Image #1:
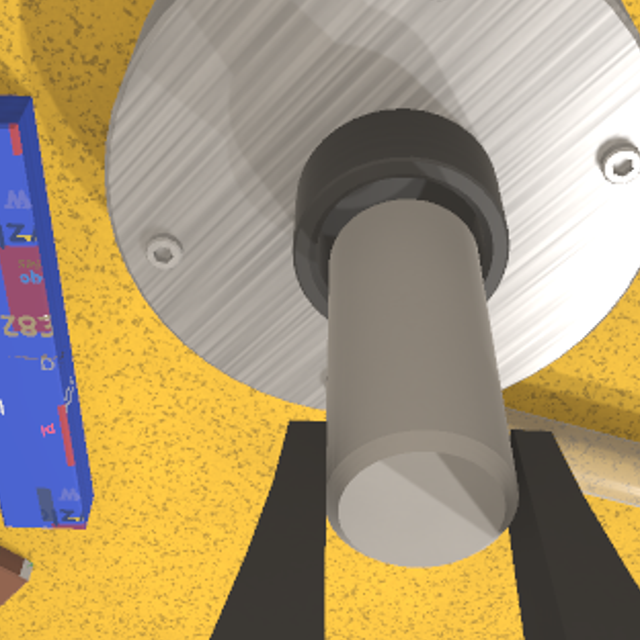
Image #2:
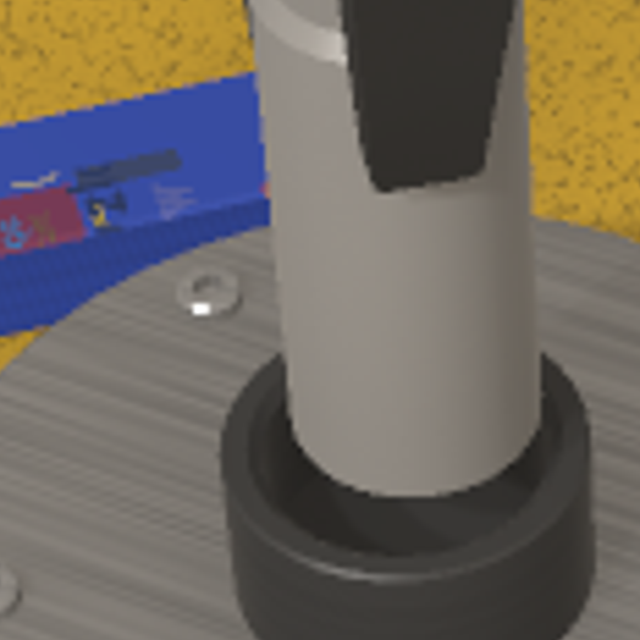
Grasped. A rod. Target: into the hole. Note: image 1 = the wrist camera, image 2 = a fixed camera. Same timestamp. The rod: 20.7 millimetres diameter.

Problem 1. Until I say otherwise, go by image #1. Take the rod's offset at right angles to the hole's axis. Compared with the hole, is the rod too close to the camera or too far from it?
Too close
